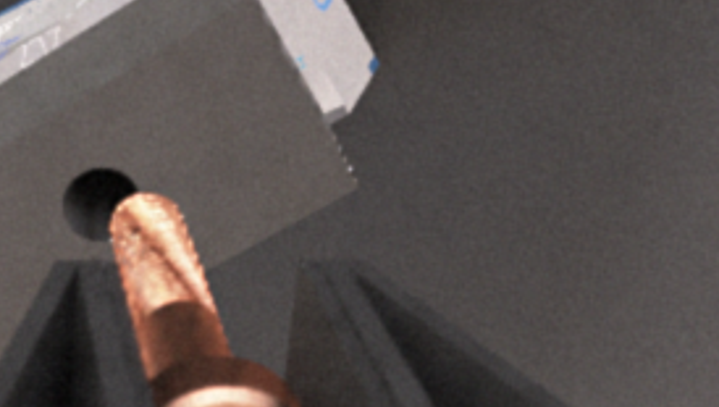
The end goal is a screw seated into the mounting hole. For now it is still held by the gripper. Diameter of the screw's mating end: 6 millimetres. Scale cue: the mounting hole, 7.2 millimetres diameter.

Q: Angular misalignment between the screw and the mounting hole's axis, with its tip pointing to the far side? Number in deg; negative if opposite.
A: -3
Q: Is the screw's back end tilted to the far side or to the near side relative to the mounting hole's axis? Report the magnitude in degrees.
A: Far side, 3 deg
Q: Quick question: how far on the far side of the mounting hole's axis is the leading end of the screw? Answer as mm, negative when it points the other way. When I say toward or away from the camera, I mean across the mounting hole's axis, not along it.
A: -3
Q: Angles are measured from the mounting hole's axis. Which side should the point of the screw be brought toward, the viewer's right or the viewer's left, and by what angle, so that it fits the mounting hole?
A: The viewer's right, 4°
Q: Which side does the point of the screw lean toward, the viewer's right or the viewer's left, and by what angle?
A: The viewer's left, 4°
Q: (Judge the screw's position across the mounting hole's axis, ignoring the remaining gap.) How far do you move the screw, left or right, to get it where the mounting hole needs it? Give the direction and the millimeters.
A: 4 mm left
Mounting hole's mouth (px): (101, 205)
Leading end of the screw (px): (145, 225)
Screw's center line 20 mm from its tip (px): (177, 330)
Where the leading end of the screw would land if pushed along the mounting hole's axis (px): (139, 167)
